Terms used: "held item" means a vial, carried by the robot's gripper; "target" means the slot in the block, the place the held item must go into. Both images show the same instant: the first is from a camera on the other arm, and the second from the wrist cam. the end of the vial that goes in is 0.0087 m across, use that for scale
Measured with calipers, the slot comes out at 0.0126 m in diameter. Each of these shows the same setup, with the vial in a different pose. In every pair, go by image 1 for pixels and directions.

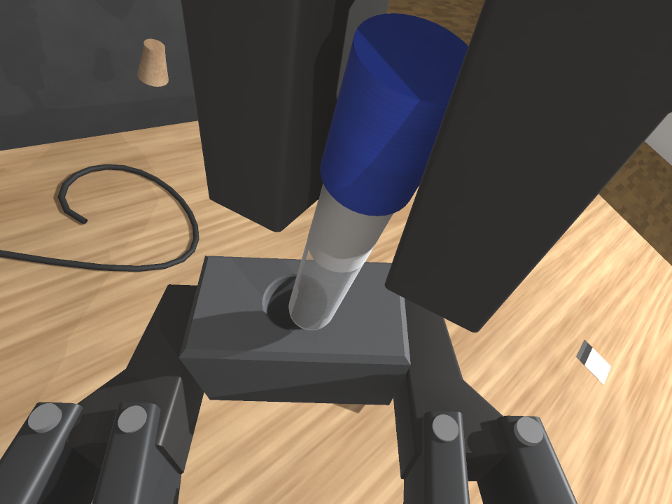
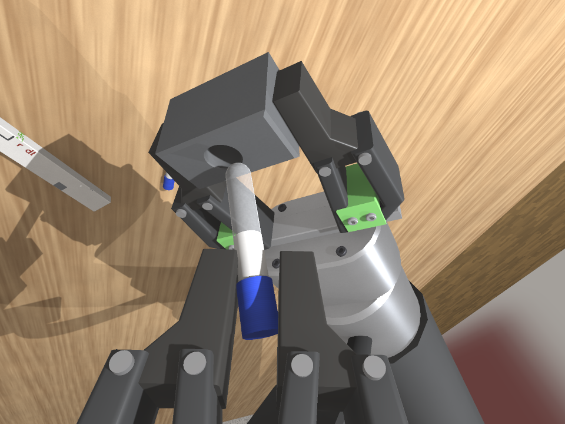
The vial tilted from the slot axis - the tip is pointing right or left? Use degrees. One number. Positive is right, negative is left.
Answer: -9
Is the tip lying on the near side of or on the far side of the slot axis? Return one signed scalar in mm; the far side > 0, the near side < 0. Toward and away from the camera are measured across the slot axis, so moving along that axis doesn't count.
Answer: -4

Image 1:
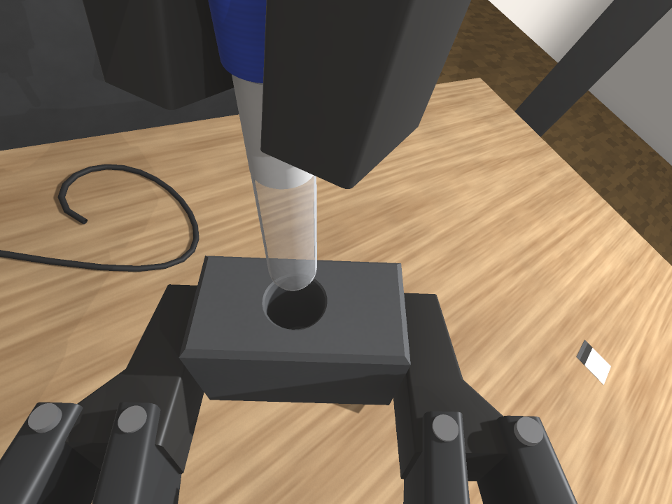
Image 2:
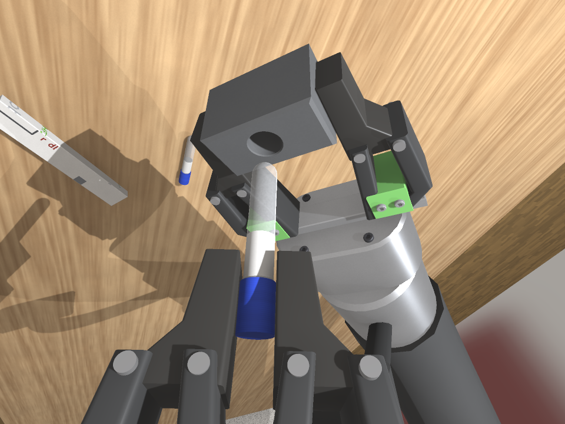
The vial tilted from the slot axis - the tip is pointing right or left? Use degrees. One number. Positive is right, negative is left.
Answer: 0
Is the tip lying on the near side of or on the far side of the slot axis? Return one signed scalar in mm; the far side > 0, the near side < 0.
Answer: -1

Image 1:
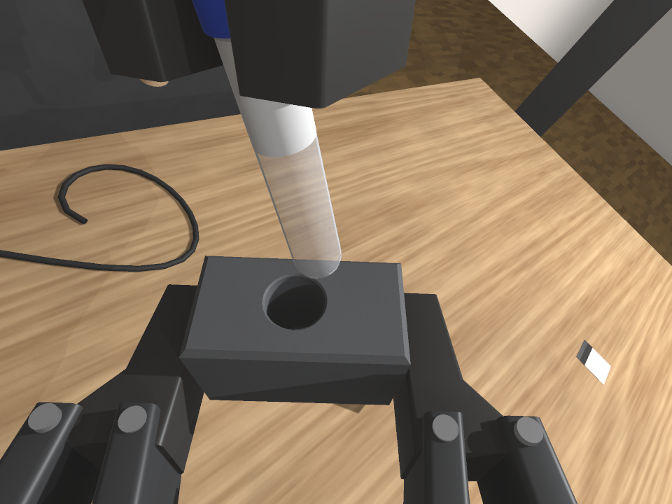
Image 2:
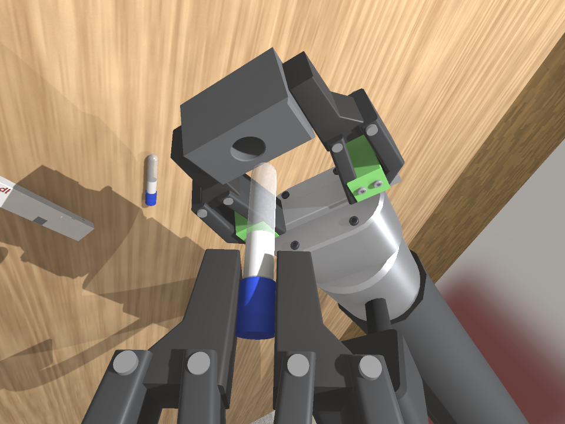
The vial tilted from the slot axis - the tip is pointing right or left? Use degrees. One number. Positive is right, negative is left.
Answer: 11
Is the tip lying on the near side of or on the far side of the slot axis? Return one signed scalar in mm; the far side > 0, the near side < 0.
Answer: 0
